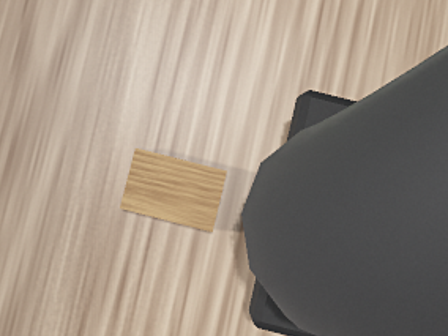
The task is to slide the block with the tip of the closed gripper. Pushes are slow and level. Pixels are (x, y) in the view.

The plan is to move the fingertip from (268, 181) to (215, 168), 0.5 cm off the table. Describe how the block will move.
It slides, and turns counterclockwise by about 10° (seen from above).
